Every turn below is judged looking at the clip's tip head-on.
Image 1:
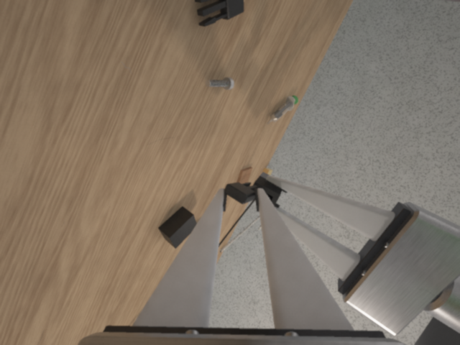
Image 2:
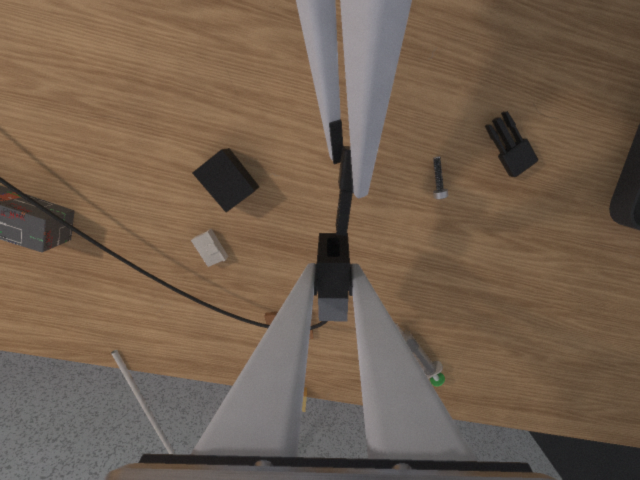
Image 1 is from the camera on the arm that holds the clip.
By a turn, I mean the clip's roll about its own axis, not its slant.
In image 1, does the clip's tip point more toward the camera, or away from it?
Away
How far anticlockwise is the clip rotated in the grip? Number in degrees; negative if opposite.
27
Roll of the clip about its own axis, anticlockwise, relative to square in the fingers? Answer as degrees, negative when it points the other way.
27
